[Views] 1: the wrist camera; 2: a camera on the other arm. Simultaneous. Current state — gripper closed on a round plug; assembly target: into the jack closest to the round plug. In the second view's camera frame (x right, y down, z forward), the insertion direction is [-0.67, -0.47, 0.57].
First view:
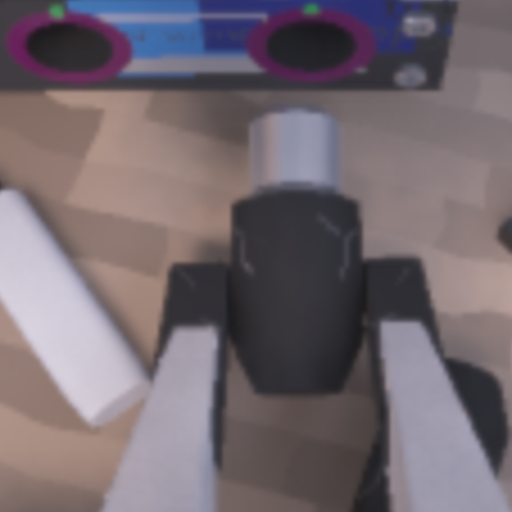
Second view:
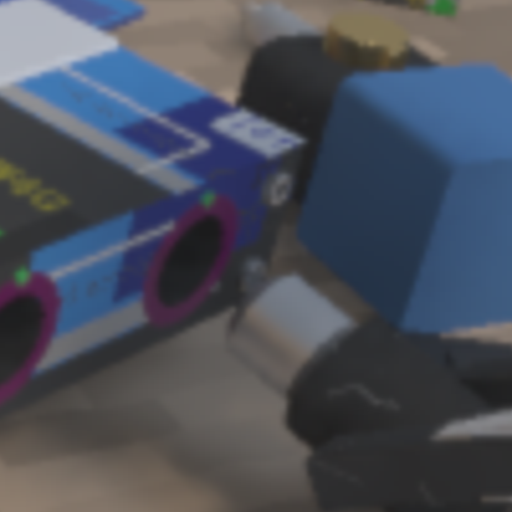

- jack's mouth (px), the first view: x=310, y=46
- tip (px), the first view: x=295, y=114
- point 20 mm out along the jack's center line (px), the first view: x=310, y=163
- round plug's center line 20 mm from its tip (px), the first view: x=296, y=249
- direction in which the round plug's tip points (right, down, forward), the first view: [-0.01, -0.97, 0.24]
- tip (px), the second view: x=252, y=306
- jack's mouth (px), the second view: x=190, y=261
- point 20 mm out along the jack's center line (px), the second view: x=311, y=331
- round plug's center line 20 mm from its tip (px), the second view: x=369, y=404
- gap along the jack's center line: 12.0 mm
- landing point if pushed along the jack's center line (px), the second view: x=180, y=264
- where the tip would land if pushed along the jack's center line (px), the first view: x=296, y=45
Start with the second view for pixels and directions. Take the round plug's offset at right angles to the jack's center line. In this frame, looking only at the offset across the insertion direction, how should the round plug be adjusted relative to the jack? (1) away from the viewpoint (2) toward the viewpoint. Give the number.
1
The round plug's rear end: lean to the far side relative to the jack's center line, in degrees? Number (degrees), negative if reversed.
6.9
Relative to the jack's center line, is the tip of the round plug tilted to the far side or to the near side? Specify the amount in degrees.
6.9° to the near side
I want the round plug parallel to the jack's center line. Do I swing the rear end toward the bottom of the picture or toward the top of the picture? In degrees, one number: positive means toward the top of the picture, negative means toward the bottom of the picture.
9.3
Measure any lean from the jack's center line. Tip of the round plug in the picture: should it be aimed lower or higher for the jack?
lower
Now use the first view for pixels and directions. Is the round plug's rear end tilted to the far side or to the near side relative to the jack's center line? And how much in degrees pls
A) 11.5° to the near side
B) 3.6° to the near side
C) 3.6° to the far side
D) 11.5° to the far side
D
